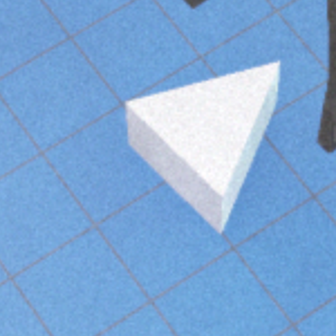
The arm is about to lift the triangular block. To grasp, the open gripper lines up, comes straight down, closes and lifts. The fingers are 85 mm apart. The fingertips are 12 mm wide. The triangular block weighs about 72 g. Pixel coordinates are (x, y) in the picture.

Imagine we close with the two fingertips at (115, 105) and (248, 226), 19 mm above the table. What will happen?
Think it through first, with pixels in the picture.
Way in: clear.
The fingers overlap it by 21 mm from their tips.
Width at the pads: 61 mm
Once gripped, the pads press on it head-on.
Weight: about 72 g
Center of mass: (209, 140), 19 mm horizontally from the middle of where it's gripped
The pads can hold that.
Answer: It's held firmly, and lifts cleanly.
